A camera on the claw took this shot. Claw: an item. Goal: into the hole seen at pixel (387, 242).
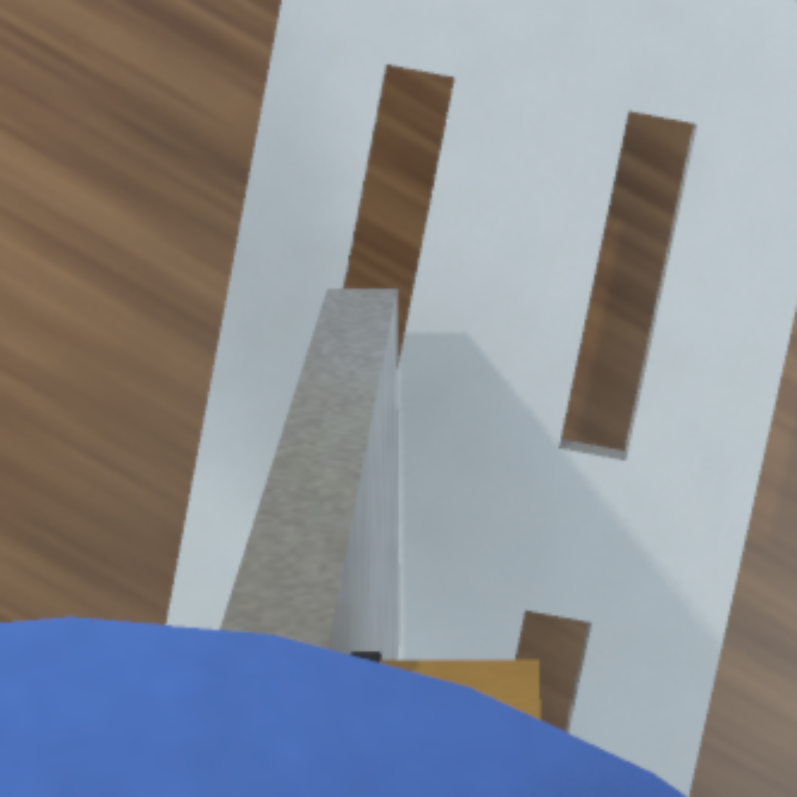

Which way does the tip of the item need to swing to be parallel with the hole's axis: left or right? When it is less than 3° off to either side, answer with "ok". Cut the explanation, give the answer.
ok
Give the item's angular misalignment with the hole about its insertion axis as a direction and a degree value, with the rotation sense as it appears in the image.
anticlockwise 11 deg
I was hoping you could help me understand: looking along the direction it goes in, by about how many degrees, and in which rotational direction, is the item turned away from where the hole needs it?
11° counterclockwise
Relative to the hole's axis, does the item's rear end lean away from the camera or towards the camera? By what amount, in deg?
0°
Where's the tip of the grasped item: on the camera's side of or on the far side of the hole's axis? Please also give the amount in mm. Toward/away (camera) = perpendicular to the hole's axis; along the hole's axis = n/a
far side, 16 mm
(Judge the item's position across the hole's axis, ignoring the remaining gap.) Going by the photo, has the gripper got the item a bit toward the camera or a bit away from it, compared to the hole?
A bit away from the camera, 16 mm.
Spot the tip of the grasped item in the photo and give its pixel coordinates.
[364, 466]
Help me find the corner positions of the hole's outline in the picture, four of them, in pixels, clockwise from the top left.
[385, 64], [455, 77], [388, 416], [320, 403]
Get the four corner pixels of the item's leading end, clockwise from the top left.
[327, 287], [397, 287], [399, 640], [331, 641]
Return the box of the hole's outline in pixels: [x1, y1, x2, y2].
[320, 64, 455, 416]
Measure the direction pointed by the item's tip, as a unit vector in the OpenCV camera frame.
[-0.01, -0.11, 0.99]
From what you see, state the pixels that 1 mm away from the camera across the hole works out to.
11.2
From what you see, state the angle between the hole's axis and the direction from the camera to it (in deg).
17°
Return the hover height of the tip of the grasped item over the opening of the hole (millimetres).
9 mm
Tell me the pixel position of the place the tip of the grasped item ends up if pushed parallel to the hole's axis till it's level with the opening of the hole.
[372, 424]
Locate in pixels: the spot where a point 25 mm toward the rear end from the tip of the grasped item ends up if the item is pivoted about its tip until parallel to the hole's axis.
[336, 610]
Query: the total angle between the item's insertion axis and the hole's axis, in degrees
0°
